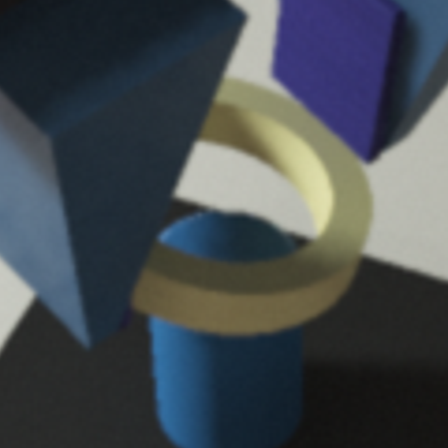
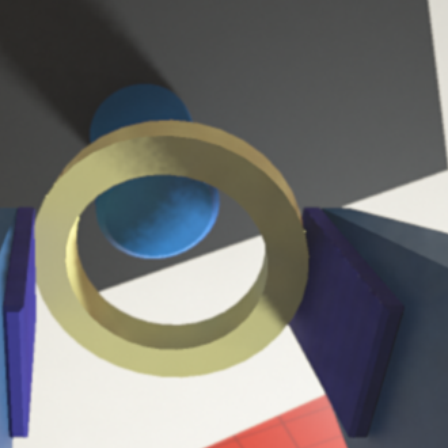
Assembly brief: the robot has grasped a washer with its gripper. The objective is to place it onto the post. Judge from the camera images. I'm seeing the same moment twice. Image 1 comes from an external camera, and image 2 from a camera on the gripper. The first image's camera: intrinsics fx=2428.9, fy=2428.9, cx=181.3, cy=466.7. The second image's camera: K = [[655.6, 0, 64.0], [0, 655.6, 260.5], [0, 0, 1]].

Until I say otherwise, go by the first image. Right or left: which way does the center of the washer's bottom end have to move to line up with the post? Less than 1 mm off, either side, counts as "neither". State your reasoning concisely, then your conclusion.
Leading end at (206, 220), post at (224, 259)
Gap along the axis ≈ 5.8 mm
Pushed straight on, it lands at (208, 254)
Its miss has a component of 15.1 px left
Scale that way ≈ 8.5 px/mm
Offset = 15.1 / 8.5 = 1.8 mm
Answer: Right
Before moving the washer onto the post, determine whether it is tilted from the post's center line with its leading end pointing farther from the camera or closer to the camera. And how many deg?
Closer, 2°
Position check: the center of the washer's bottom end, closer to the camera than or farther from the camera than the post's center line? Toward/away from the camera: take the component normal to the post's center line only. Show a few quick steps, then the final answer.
The first image: leading end at (206, 220), post at (224, 259)
The second image: leading end at (167, 245), post at (158, 212)
Let g be the gap along the axis, d the offset away from the first image's camera, and s the offset to the right in the first image
s ≈ -1.8 mm
In the first image it looks 4.6 mm out along the axis: 0.68 g + 0.74 d = 4.6
In the second image it looks 0.3 mm across the axis (right is positive): -0.81 d - 0.59 s = 0.3
Solving: g = 5.7 mm, d = 0.9 mm
Answer: Farther
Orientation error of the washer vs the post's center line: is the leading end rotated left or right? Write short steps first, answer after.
Leading end at (206, 220)
10 mm back along its center line: (225, 157)
If it were straight, that would be at (203, 158)
The difference has a component of 22.1 px right
At about 8.88 px/mm, that's 22.1 / 8.88 = 2.5 mm
Its tail end leans asin(2.5 / 10) = 14° that way, so its leading end points left
Answer: Left
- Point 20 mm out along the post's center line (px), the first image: (218, 137)
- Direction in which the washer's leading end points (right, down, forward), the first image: [-0.20, 0.63, 0.75]
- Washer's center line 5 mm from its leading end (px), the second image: (164, 262)
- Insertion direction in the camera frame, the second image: [0.00, -0.59, 0.81]
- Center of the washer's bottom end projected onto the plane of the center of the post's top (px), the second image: (162, 223)
